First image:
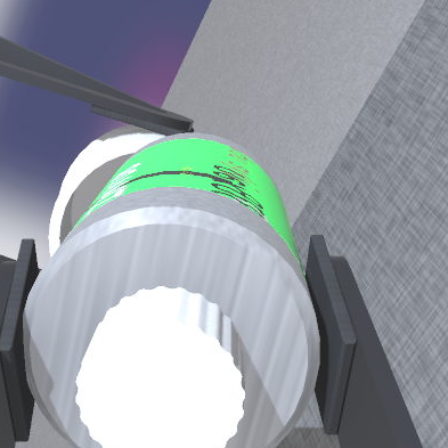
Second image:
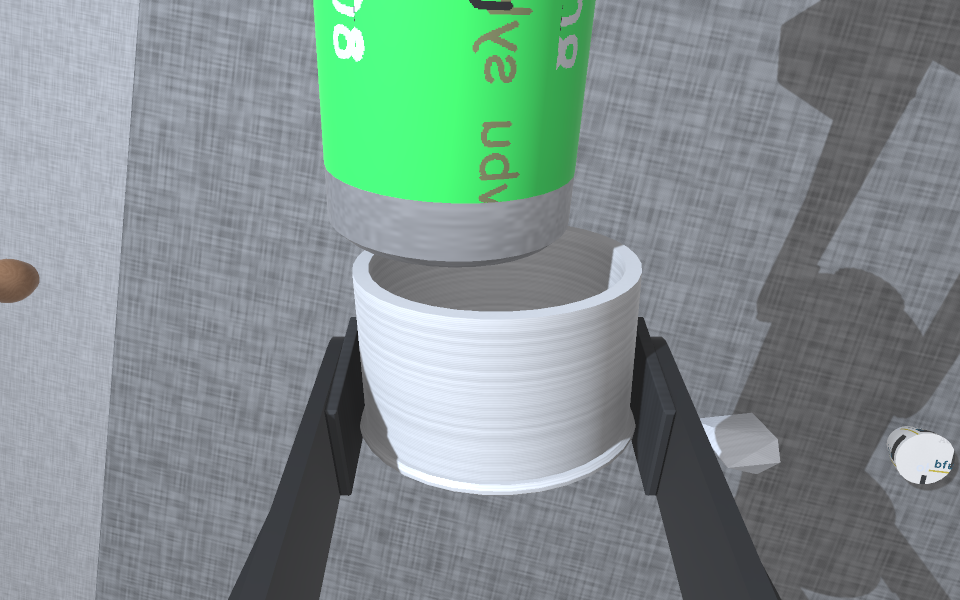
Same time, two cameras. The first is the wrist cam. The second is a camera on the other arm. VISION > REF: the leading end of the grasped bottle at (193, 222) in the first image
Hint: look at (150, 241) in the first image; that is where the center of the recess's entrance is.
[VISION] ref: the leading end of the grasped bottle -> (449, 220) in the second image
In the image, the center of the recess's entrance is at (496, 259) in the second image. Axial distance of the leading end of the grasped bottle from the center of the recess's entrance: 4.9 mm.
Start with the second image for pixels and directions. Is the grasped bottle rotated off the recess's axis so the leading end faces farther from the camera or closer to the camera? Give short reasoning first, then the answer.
If it were straight, the grasped bottle would be seen about 74° from end-on
It's seen about 68° from end-on
Its tail end leans 74 - 68 = 6° closer to the camera, so its leading end points farther from the camera
Answer: farther

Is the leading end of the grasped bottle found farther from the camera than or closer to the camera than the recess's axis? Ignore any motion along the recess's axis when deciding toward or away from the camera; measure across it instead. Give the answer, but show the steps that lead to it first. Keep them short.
The second image: leading end at (449, 220), recess at (496, 259)
The first image: leading end at (193, 222), recess at (150, 241)
Let g be the gap along the axis, d the offset away from the second image's camera, and s the offset to the right in the second image
s ≈ -8.7 mm
In the second image it looks 7.5 mm out along the axis: 0.94 g + 0.34 d + 0.01 s = 7.5
In the first image it looks 10.8 mm across the axis (right is positive): 0.97 d - 0.25 s = 10.8
Solving: g = 4.9 mm, d = 8.9 mm
Answer: farther

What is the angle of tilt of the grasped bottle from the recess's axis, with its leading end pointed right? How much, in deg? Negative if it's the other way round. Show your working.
Leading end at (449, 220)
30 mm back along its center line: (453, 56)
If it were straight, that would be at (443, 54)
The difference has a component of 10.5 px right
At about 5.8 px/mm, that's 10.5 / 5.8 = 1.8 mm
Its tail end leans asin(1.8 / 30) = 3° that way, so its leading end points left
Answer: -3

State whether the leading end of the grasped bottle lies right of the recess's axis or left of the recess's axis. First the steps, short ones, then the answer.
Leading end at (449, 220), recess at (496, 259)
Gap along the axis ≈ 4.9 mm
Pushed straight in, it lands at (450, 245)
Its miss has a component of 46.0 px left
Scale that way ≈ 5.29 px/mm
Offset = 46.0 / 5.29 = 8.7 mm
Answer: left
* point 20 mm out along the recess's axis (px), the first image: (149, 262)
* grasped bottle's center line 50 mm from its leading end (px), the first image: (180, 291)
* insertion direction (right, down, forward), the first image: [-0.03, -0.25, 0.97]
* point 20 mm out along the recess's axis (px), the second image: (495, 149)
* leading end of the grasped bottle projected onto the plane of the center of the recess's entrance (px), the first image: (192, 218)

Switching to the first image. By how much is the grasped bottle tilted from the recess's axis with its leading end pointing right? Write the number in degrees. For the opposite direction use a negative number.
+6

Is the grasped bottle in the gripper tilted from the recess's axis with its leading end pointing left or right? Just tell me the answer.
right
